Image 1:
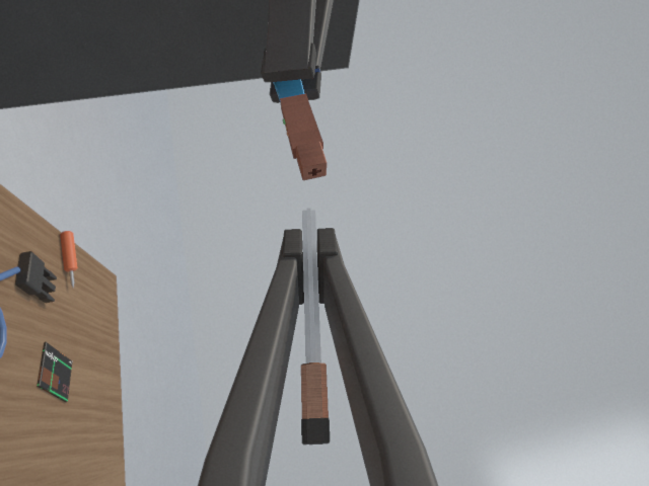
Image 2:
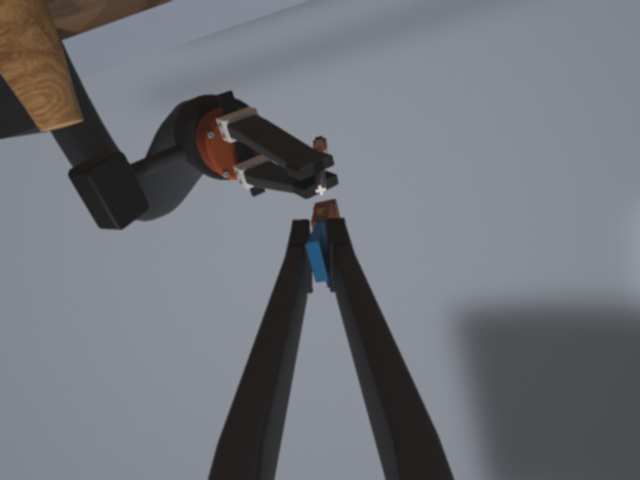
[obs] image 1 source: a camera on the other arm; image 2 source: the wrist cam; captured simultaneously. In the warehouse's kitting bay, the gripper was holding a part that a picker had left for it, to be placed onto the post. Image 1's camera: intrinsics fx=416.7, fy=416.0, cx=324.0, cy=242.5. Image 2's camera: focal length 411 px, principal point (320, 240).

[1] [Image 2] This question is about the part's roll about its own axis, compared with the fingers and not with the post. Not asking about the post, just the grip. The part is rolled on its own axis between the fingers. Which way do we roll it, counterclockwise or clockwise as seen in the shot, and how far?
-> Clockwise, 11°
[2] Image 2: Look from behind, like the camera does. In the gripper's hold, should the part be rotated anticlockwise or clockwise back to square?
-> It should be rotated clockwise by 11 degrees.
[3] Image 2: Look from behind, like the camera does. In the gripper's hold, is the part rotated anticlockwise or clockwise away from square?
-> It's rotated anticlockwise by 11 degrees.
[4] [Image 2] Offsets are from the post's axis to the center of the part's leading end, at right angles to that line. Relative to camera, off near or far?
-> Far
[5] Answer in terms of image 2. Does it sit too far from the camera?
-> Yes.
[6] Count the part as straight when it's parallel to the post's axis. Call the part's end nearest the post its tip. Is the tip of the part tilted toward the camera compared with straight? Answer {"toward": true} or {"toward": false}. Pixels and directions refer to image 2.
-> {"toward": false}
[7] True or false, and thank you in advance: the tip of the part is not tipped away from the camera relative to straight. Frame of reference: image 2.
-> False
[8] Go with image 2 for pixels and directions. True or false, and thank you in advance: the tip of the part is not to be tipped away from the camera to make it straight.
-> True
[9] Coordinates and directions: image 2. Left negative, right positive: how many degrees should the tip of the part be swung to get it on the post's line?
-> -4°
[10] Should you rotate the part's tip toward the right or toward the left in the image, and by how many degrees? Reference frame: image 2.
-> Toward the left, 4°
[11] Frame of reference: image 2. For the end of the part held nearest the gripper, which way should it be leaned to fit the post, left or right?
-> right
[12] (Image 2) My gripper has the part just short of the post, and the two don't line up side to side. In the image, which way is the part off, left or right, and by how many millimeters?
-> Right, 3 mm
